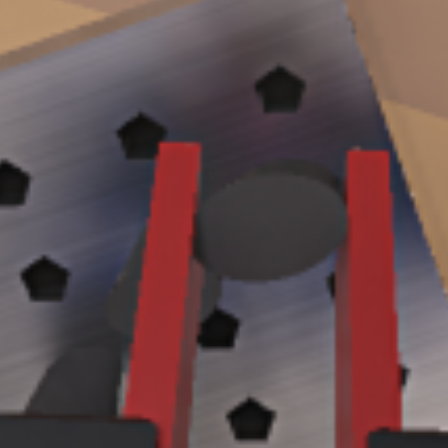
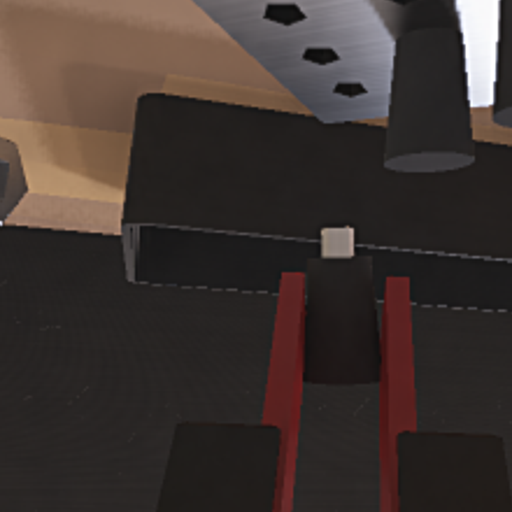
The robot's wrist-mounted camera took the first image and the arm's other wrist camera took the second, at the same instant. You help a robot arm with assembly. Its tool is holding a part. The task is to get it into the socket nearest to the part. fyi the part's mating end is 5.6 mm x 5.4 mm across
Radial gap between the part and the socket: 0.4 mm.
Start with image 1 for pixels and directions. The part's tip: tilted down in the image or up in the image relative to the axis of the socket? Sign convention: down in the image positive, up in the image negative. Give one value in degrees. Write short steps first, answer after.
Tip at (287, 188)
20 mm back along its center line: (272, 217)
If it were straight, that would be at (287, 256)
The difference has a component of 37.5 px up in the image
At about 10.42 px/mm, that's 37.5 / 10.42 = 3.6 mm
Its rear end leans asin(3.6 / 20) = 10° that way, so its tip points down in the image
Answer: 10
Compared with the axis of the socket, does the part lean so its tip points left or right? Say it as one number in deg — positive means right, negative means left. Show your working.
Tip at (287, 188)
20 mm back along its center line: (272, 217)
If it were straight, that would be at (287, 256)
The difference has a component of 14.7 px left
At about 10.94 px/mm, that's 14.7 / 10.94 = 1.3 mm
Its rear end leans asin(1.3 / 20) = 4° that way, so its tip points right
Answer: 4
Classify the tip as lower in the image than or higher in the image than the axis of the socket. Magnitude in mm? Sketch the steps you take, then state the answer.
Tip at (287, 188), socket at (280, 91)
Gap along the axis ≈ 28.3 mm
Pushed straight in, it lands at (287, 120)
Its miss has a component of 29.3 px down in the image
Scale that way ≈ 7.45 px/mm
Offset = 29.3 / 7.45 = 3.9 mm
Answer: 3.9 mm lower
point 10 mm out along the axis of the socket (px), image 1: (279, 110)
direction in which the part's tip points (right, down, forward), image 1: [0.08, 0.00, 1.00]
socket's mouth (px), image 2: (349, 89)
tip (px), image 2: (337, 228)
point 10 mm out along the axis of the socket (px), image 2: (347, 138)
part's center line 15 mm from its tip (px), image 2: (340, 314)
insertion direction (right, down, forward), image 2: [0.04, -0.97, 0.26]
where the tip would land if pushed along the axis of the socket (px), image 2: (344, 80)
